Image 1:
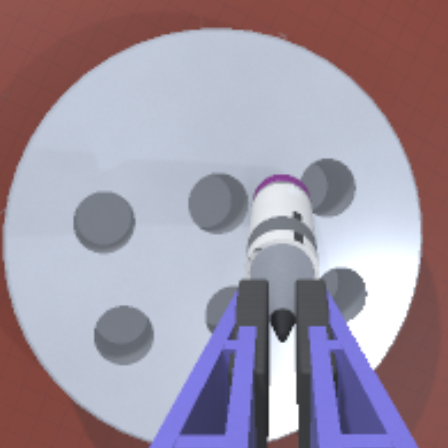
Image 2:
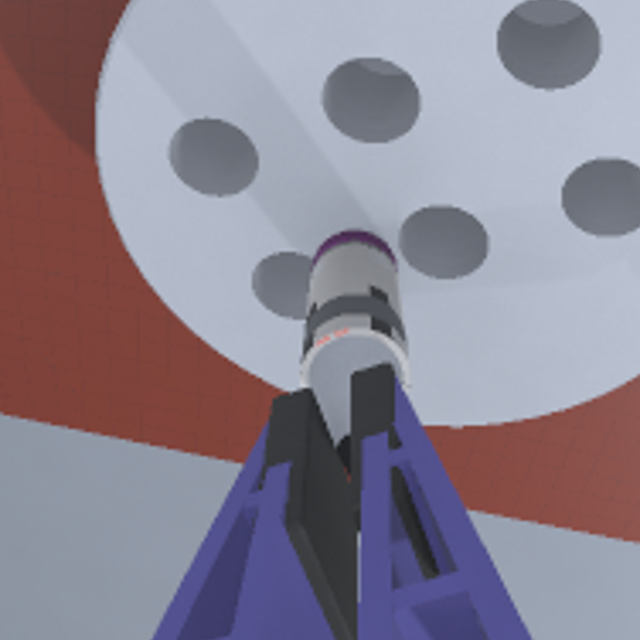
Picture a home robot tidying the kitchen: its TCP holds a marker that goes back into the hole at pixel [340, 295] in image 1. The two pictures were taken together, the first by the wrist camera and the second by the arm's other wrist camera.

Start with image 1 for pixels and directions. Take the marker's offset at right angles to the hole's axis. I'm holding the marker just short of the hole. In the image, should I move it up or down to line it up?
down
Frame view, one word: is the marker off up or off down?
up
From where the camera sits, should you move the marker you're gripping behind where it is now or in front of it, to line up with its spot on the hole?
Behind
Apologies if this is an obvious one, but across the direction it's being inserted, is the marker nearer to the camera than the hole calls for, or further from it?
nearer
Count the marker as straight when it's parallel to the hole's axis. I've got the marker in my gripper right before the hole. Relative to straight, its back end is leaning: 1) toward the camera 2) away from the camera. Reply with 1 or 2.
1
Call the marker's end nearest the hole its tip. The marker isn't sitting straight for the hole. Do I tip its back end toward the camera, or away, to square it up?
Away
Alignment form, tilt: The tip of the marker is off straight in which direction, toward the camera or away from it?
The tip is off straight by 8° away from the camera.
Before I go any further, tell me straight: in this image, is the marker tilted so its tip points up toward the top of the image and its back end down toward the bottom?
Yes
